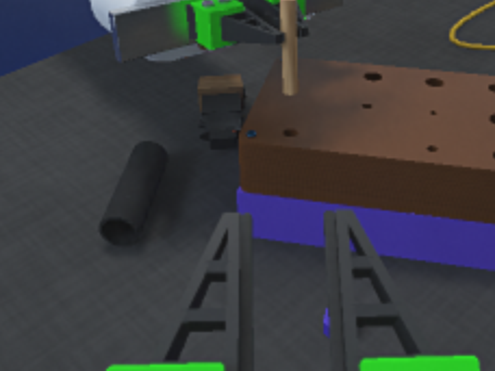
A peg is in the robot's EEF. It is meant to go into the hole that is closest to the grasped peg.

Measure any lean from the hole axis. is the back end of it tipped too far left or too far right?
left
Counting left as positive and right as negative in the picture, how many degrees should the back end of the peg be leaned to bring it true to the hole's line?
-2°
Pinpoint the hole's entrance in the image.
[290, 132]
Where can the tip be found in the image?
[290, 91]
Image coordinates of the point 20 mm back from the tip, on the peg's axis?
[289, 47]
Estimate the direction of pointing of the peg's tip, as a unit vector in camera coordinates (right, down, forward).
[0.03, 0.89, 0.46]
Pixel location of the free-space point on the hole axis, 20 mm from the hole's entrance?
[290, 92]
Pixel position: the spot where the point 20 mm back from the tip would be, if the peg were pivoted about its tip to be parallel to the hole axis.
[291, 48]
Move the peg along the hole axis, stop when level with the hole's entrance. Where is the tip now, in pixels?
[290, 133]
